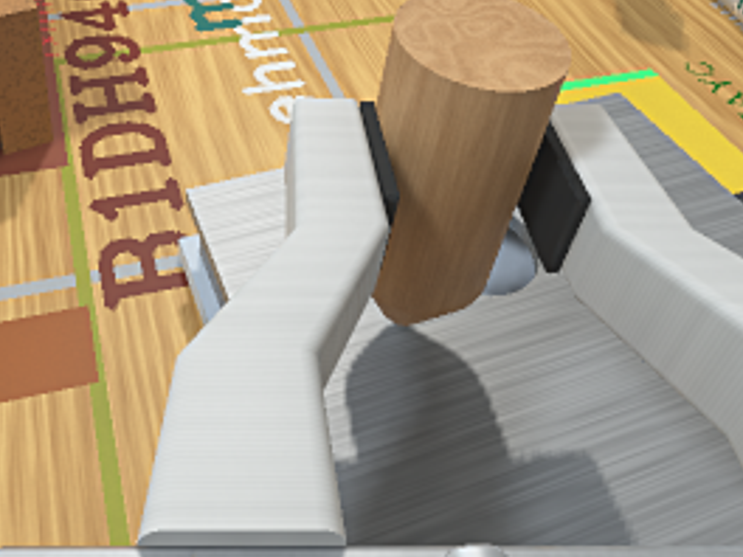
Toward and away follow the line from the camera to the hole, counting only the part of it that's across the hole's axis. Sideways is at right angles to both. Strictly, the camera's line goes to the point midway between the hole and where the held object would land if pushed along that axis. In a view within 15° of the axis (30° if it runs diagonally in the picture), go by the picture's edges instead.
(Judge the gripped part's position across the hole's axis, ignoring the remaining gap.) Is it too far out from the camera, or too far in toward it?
Too far in toward the camera, 24.1 mm.
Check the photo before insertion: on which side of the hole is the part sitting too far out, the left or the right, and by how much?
The left, 8.8 mm
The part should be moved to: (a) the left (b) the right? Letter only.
b
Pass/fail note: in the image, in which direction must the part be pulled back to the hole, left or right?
Right
